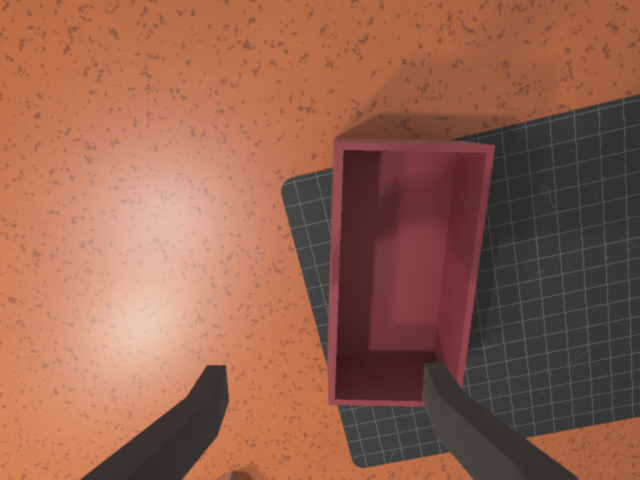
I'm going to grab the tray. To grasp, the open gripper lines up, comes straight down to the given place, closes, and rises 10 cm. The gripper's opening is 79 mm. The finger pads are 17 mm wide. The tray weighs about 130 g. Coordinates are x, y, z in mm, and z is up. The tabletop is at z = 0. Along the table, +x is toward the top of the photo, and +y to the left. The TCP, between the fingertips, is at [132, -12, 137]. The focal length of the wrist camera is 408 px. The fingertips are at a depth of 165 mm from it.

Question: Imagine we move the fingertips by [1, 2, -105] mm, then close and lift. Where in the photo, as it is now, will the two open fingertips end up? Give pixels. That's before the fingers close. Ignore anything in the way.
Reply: [260, 283] and [381, 282]

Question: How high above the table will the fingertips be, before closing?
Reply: 32 mm

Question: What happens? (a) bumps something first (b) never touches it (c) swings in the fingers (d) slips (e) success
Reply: e

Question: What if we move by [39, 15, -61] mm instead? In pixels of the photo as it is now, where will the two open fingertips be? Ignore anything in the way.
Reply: [221, 246] and [372, 244]

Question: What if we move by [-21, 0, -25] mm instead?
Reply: [242, 389] and [407, 388]

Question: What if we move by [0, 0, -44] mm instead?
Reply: [246, 330] and [402, 329]

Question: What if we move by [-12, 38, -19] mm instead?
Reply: [156, 381] and [328, 379]

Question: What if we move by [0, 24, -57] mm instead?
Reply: [206, 318] and [353, 317]

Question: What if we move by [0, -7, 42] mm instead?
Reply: [219, 468] and [478, 466]

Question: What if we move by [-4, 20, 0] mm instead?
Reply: [180, 392] and [374, 390]
